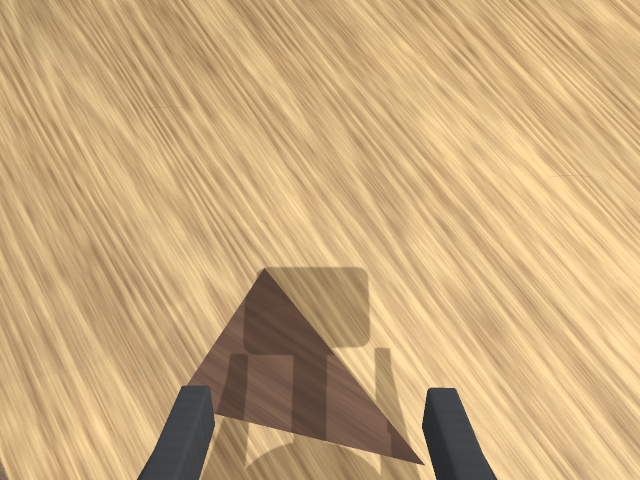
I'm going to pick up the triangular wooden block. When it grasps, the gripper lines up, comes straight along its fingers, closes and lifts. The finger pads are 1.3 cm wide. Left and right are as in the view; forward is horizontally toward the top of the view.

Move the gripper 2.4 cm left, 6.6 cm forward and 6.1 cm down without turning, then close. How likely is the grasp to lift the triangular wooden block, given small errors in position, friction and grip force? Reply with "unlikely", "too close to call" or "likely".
unlikely

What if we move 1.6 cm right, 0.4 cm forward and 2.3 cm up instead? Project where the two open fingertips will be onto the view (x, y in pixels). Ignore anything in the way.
(257, 400) and (515, 403)

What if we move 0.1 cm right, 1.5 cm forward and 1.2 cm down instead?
(230, 351) and (415, 352)
